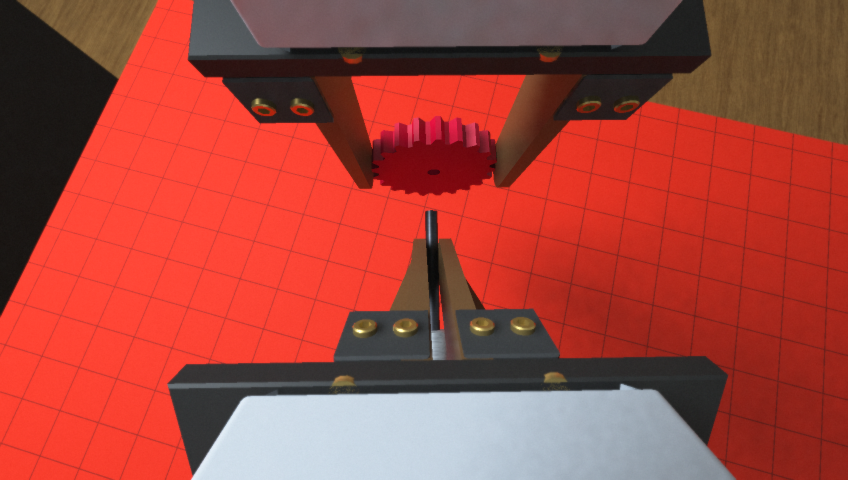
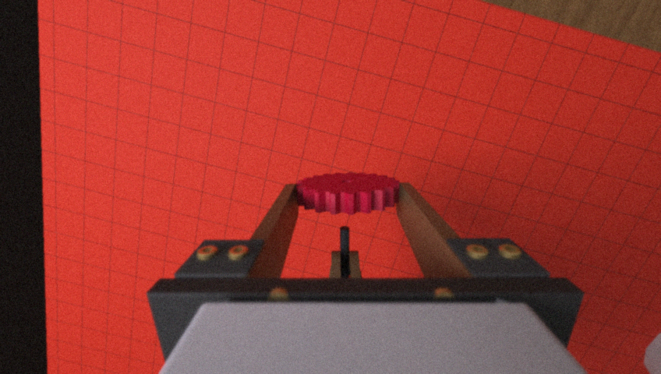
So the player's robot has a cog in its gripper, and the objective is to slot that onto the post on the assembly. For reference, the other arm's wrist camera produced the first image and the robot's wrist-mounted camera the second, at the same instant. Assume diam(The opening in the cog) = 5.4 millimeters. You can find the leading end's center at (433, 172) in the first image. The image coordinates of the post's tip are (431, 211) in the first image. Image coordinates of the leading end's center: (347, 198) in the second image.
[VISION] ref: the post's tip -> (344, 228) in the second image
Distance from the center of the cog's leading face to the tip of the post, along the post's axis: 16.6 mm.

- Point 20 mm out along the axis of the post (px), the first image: (430, 164)
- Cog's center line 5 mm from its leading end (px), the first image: (433, 161)
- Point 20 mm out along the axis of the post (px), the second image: (344, 192)
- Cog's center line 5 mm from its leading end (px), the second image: (347, 189)
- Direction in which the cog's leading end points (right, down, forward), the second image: [0.03, 0.97, 0.23]
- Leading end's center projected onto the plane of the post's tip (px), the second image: (347, 228)
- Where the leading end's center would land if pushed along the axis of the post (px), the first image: (434, 211)
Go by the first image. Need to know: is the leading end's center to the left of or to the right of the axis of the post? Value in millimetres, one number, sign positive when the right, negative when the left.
1
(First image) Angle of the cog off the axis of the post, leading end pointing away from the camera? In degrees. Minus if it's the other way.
-6
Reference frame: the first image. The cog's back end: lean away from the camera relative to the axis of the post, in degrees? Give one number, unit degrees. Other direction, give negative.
6
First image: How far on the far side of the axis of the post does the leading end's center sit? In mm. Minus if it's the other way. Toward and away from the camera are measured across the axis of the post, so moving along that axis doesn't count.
0
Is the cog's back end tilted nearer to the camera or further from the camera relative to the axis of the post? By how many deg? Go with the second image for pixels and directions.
Further, 6 deg
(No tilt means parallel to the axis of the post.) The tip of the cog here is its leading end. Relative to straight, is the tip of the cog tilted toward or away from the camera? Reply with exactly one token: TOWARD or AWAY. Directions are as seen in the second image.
TOWARD
